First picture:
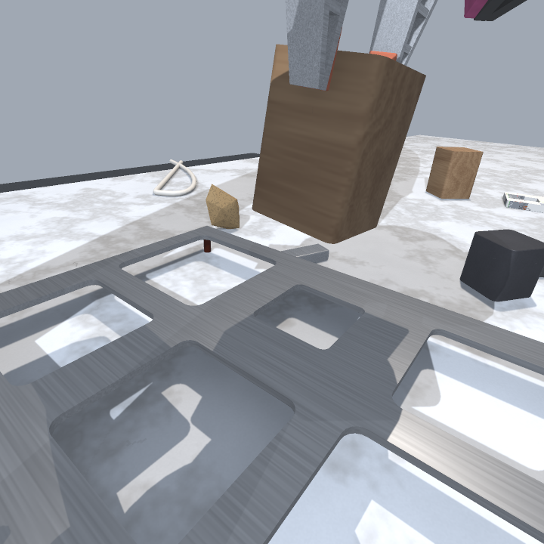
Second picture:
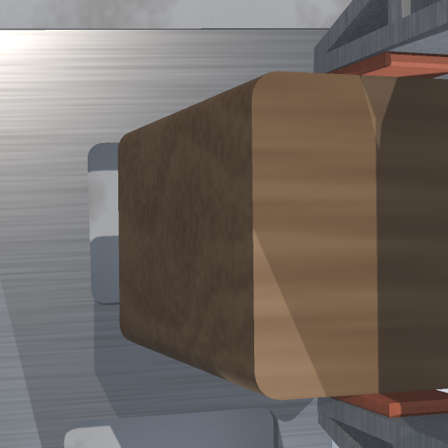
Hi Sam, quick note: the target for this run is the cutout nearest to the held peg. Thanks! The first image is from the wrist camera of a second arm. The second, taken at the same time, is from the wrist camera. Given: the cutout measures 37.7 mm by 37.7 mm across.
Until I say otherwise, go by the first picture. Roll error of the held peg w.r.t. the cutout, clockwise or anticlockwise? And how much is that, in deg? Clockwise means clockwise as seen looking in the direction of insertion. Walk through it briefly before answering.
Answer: Across its leading end, its midline runs from (279, 202) to (358, 234)
Matched to the cutout, that would run from (278, 202) to (358, 234)
So it's rolled about 2° clockwise
Answer: 2 degrees clockwise

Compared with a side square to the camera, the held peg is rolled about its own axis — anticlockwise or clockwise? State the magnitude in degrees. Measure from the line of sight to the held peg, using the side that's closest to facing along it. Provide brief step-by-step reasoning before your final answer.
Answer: Across its leading end, its midline runs from (279, 202) to (358, 234)
Square to the camera, that would run from (269, 207) to (363, 228)
So it's rolled about 30° clockwise
Answer: 30 degrees clockwise

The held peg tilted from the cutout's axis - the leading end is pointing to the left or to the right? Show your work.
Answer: Leading end at (315, 217)
50 mm back along its center line: (350, 71)
If it were straight, that would be at (330, 69)
The difference has a component of 20.1 px to the right
At about 3.13 px/mm, that's 20.1 / 3.13 = 6.4 mm
Its back end leans asin(6.4 / 50) = 7° that way, so its leading end points to the left
Answer: left
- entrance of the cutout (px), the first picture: (309, 312)
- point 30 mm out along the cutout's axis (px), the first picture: (316, 250)
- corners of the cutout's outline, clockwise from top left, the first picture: (250, 314), (298, 282), (367, 310), (325, 351)
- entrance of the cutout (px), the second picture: (168, 222)
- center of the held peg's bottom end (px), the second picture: (217, 236)
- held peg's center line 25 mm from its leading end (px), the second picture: (283, 235)
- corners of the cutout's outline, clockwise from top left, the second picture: (87, 143), (244, 139), (246, 297), (91, 305)
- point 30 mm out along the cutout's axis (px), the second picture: (205, 230)
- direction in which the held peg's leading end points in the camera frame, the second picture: [-0.26, 0.00, 0.97]
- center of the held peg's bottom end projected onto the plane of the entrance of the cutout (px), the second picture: (161, 222)
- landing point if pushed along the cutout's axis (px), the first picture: (306, 310)
